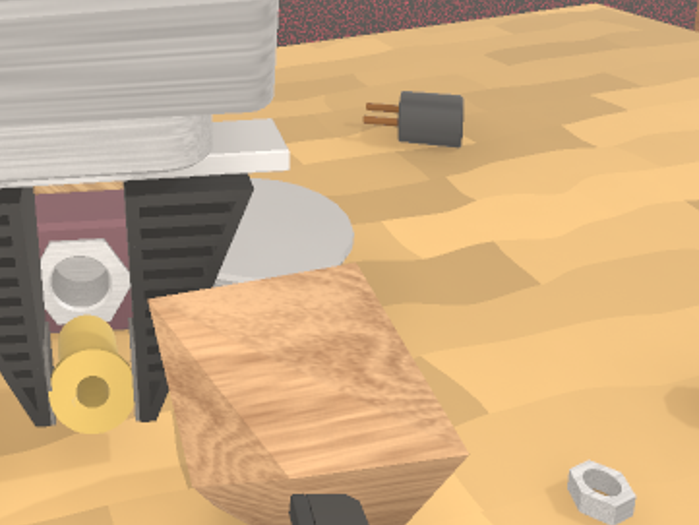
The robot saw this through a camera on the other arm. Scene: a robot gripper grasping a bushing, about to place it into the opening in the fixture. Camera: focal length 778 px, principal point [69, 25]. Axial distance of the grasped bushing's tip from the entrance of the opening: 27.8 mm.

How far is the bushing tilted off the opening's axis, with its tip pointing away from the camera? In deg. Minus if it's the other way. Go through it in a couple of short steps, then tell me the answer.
Tip at [86, 342]
20 mm back along its center line: [90, 374]
If it were straight, that would be at [86, 386]
The difference has a component of 11.1 px towards the camera
At about 2.74 px/mm, that's 11.1 / 2.74 = 4.1 mm
Its back end leans asin(4.1 / 20) = 12° that way, so its tip points away from the camera
So: 12
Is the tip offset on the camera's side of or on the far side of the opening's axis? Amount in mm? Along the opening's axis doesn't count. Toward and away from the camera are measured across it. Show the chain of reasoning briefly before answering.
Tip at [86, 342], opening at [80, 284]
Gap along the axis ≈ 27.8 mm
Pushed straight in, it lands at [87, 291]
Its miss has a component of 7.4 px away from the camera
Scale that way ≈ 2.39 px/mm
Offset = 7.4 / 2.39 = 3.1 mm
So: Far side, 3.1 mm
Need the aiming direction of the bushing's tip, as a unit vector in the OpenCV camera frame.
[-0.04, -0.08, 1.00]
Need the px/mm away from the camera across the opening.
2.4
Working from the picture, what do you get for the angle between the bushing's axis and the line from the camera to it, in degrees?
27 degrees
